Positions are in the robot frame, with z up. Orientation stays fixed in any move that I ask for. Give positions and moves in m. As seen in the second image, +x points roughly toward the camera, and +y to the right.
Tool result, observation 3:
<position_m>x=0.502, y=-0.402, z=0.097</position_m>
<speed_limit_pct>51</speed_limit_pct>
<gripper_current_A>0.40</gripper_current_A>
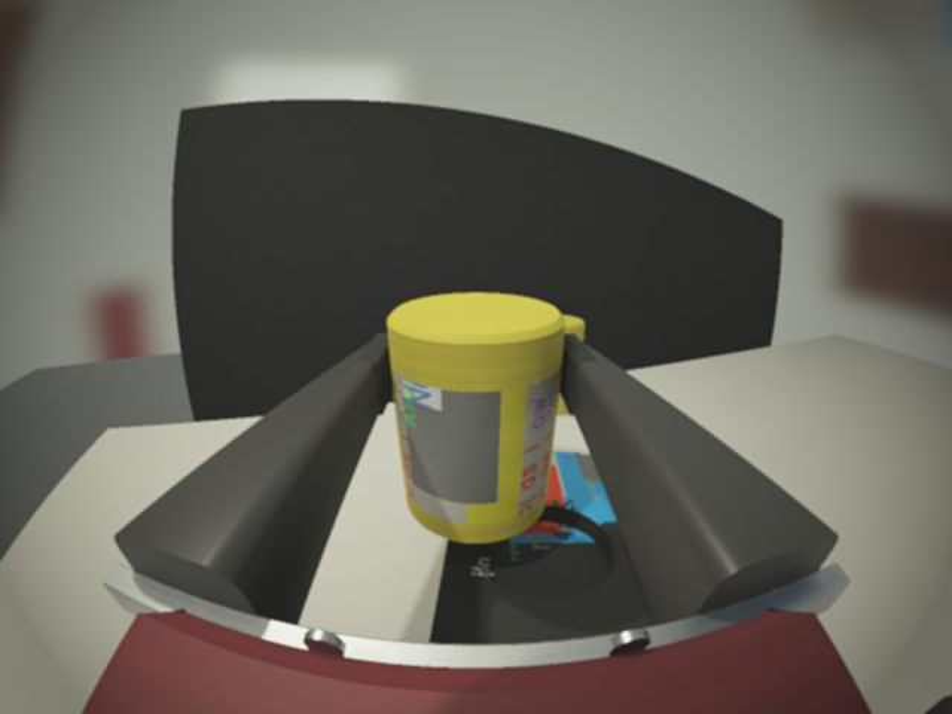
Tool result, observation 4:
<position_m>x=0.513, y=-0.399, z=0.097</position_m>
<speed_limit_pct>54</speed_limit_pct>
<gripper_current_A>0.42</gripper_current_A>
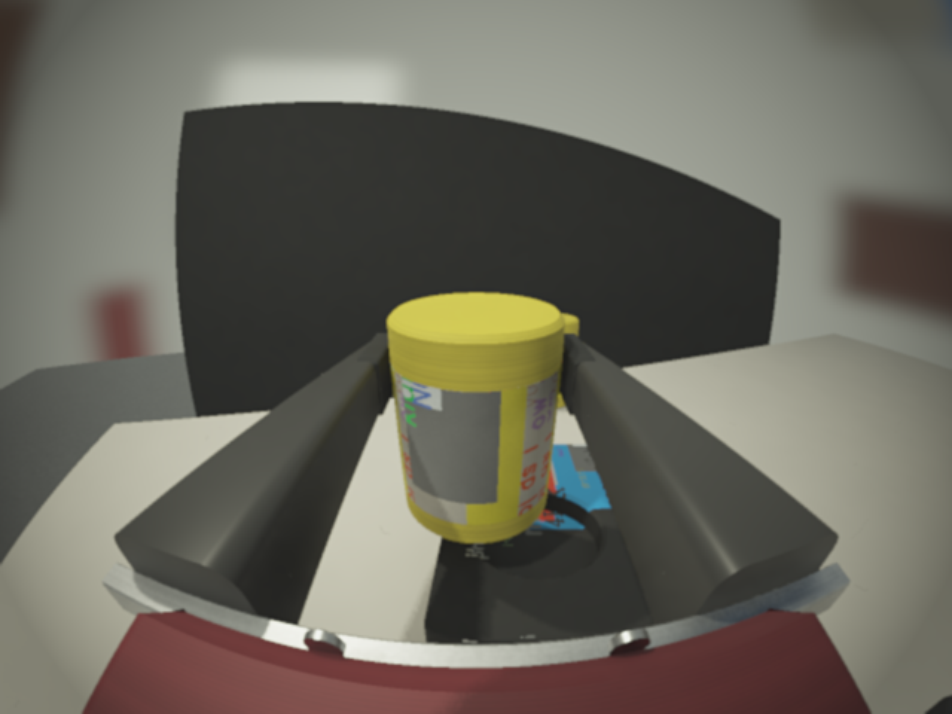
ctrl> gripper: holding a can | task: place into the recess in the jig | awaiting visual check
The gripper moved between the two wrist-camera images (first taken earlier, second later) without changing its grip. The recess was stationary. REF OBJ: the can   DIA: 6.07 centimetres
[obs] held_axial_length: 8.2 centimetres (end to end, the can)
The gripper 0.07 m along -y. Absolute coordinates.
x=0.513, y=-0.469, z=0.097

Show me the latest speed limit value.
54%

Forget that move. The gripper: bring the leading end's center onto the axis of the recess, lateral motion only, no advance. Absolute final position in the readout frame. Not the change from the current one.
x=0.512, y=-0.371, z=0.097

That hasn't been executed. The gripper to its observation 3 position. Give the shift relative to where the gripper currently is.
x=-0.011, y=-0.003, z=0.000
